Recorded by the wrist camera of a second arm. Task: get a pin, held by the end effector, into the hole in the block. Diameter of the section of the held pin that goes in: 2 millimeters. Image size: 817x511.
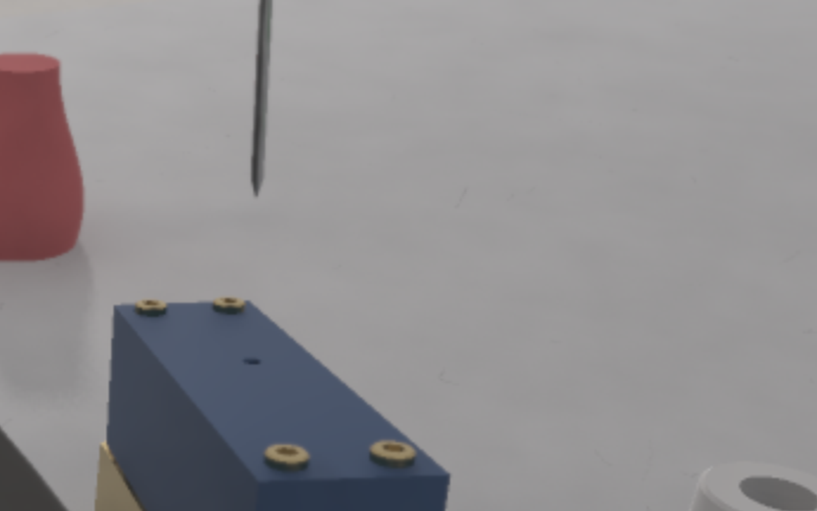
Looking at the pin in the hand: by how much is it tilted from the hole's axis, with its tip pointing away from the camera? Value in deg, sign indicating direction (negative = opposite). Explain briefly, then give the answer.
If it were straight, the pin would be seen about 78° from end-on
It's seen about 81° from end-on
Its tail end leans 81 - 78 = 3° further from the camera, so its tip points nearer to the camera
=> -3
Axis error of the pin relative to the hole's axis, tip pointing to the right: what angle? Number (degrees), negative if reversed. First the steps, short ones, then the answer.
Tip at (256, 197)
20 mm back along its center line: (262, 65)
If it were straight, that would be at (268, 66)
The difference has a component of 5.5 px to the left
At about 6.92 px/mm, that's 5.5 / 6.92 = 0.8 mm
Its tail end leans asin(0.8 / 20) = 2° that way, so its tip points to the right
=> 2
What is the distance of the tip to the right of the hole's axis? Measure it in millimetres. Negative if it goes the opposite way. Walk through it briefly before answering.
Tip at (256, 197), hole at (251, 361)
Gap along the axis ≈ 26.9 mm
Pushed straight in, it lands at (241, 361)
Its miss has a component of 10.4 px to the left
Scale that way ≈ 6.42 px/mm
Offset = 10.4 / 6.42 = 1.6 mm
=> -1.6
